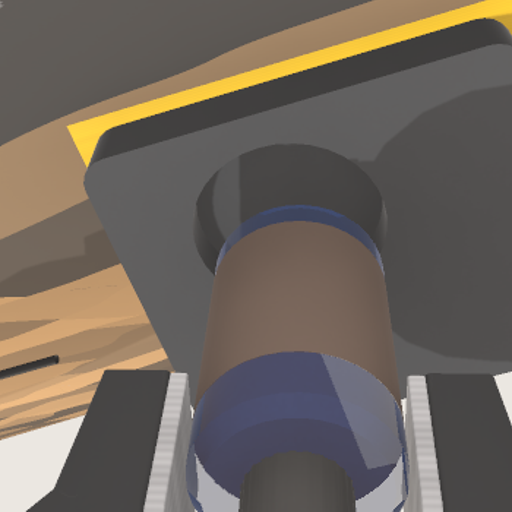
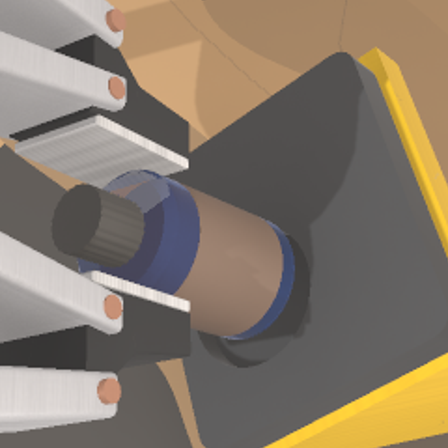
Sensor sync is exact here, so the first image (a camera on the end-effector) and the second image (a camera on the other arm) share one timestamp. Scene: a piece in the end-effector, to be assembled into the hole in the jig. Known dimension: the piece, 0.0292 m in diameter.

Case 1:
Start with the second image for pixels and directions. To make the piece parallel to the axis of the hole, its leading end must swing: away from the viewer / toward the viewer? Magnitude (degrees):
0.5 degrees away
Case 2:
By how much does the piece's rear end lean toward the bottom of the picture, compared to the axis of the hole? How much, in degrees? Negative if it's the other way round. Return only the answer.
2.0
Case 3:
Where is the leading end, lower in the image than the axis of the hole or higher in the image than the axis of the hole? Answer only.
higher
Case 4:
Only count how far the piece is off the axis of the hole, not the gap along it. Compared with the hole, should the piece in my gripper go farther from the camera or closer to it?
It should go farther from the camera.
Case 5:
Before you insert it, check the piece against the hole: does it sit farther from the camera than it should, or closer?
Closer
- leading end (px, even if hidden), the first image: [299, 268]
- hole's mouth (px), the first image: [290, 227]
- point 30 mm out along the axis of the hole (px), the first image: [292, 355]
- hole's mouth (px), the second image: [250, 295]
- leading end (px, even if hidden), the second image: [249, 280]
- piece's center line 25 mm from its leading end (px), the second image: [179, 255]
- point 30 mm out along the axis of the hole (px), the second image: [168, 263]
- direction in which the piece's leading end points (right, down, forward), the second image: [0.61, 0.27, 0.74]
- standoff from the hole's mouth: 5.9 mm
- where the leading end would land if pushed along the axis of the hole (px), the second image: [264, 286]
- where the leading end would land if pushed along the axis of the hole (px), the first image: [298, 246]
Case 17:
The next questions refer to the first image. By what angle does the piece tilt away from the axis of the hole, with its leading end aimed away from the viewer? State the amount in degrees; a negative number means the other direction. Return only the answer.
1.3
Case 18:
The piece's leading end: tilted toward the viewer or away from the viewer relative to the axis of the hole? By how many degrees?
1.3 degrees away
